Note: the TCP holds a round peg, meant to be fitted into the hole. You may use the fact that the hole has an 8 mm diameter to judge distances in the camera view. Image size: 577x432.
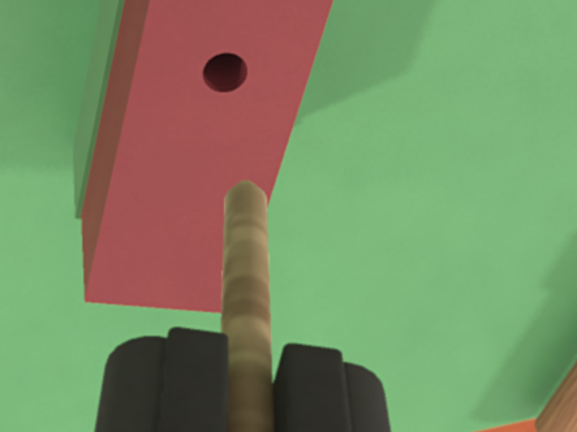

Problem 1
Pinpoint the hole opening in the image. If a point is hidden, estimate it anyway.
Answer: (225, 72)

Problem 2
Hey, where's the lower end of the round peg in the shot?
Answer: (245, 186)

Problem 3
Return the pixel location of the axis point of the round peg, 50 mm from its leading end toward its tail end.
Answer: (246, 428)

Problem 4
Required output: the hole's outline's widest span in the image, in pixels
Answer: 46 px

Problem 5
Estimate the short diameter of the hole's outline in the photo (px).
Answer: 39 px

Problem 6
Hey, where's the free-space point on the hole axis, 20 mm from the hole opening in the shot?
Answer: (242, 134)

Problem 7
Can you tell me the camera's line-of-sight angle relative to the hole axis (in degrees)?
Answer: 30.5 degrees

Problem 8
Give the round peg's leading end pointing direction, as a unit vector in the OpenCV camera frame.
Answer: [0.00, -0.53, 0.85]

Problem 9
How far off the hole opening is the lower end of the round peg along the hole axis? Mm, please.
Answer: 25.8 mm

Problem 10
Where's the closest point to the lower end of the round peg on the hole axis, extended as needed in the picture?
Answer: (248, 154)

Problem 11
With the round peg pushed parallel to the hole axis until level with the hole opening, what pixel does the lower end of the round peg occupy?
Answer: (223, 102)

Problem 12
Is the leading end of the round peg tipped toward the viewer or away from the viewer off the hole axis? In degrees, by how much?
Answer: Away, 3.7 degrees

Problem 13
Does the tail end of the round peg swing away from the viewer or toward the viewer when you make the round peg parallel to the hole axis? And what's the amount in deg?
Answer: Away, 3.7 degrees

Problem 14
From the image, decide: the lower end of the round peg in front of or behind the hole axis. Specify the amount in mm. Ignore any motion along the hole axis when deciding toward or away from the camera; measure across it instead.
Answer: Behind, 5.8 mm

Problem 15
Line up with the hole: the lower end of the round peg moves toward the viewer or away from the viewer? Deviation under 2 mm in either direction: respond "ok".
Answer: Toward

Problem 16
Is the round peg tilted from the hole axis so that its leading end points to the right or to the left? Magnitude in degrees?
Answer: Right, 8.3 degrees

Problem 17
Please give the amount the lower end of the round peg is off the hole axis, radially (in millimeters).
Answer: 6.0 mm
